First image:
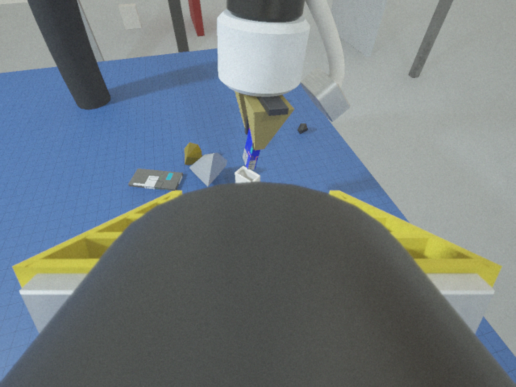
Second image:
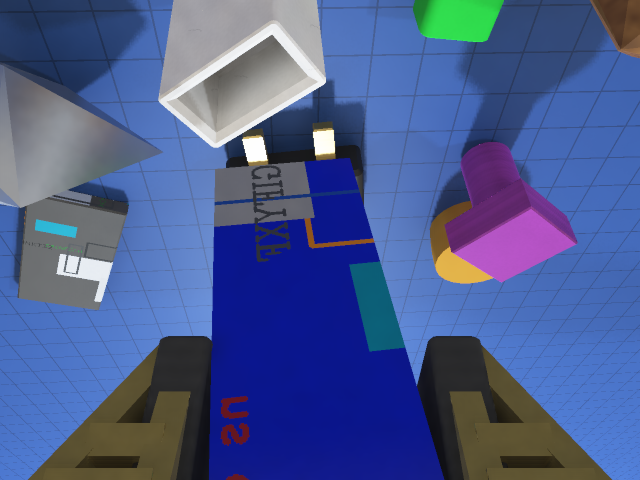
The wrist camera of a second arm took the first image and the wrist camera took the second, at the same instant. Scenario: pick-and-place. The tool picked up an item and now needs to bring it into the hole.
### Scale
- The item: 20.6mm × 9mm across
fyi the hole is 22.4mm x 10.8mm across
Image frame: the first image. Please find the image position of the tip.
(248, 163)
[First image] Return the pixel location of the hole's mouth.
(247, 174)
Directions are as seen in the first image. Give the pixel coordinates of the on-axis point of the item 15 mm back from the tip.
(251, 153)
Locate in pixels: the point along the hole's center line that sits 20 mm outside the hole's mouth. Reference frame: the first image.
(246, 161)
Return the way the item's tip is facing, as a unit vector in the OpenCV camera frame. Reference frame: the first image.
[-0.20, 0.66, 0.72]
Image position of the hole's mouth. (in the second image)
(241, 91)
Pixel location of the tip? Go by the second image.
(284, 186)
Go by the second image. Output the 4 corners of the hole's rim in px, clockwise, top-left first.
(176, 102), (272, 38), (308, 80), (215, 137)
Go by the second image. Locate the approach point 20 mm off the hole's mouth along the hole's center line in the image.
(240, 170)
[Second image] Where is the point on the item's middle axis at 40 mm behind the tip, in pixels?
(313, 404)
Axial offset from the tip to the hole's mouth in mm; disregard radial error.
24.0 mm
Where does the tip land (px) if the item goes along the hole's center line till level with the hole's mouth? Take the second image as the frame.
(280, 89)
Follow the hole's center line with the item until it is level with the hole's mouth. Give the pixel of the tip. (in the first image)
(249, 178)
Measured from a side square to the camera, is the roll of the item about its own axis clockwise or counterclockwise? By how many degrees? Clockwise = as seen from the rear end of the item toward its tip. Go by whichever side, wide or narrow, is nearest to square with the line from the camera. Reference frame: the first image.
Counterclockwise, 25°
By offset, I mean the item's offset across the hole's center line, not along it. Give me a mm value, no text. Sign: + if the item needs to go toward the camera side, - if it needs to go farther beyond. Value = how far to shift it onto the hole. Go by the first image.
-6.8
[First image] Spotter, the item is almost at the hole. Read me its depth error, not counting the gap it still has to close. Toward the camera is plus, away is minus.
+6.8 mm
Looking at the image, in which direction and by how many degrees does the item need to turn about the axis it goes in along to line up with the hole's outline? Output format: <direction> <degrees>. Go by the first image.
counterclockwise 34
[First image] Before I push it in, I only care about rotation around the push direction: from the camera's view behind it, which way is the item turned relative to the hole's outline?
Clockwise
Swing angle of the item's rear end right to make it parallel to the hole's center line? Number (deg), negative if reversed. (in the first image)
-12
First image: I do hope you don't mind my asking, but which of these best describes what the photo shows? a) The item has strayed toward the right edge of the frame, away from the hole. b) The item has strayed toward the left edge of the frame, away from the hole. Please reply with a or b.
a
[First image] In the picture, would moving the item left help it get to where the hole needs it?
Yes
